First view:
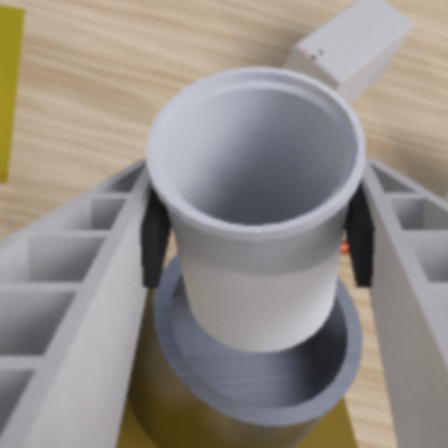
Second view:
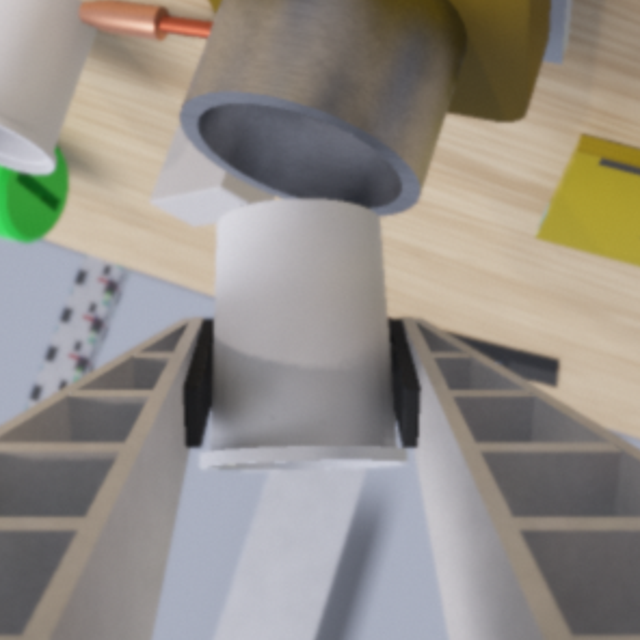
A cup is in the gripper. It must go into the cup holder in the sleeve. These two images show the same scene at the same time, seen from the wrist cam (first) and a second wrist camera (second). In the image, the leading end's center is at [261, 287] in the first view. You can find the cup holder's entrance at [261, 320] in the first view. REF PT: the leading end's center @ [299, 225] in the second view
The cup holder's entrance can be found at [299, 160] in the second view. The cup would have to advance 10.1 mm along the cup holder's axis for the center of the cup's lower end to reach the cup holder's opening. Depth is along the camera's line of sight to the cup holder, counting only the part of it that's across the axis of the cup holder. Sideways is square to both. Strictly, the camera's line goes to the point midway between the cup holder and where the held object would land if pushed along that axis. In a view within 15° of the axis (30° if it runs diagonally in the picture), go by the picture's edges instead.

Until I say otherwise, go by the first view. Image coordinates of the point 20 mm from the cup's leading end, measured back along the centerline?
[258, 219]
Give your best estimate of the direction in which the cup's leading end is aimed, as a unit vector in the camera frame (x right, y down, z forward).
[0.02, 0.63, 0.78]
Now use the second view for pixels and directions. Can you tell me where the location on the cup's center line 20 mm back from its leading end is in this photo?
[301, 348]
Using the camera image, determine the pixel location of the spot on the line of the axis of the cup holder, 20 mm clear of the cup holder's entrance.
[259, 273]
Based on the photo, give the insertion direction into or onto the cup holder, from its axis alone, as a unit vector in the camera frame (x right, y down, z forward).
[0.31, -0.93, 0.20]
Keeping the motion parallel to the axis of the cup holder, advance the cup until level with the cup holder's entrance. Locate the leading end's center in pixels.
[318, 168]
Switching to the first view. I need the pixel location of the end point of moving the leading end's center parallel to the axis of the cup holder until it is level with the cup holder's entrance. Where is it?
[244, 313]
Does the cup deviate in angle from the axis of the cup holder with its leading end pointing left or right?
Right
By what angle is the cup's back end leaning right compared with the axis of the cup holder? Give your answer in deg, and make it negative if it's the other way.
-18
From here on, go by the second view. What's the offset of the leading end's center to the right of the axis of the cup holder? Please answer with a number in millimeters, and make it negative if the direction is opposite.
3
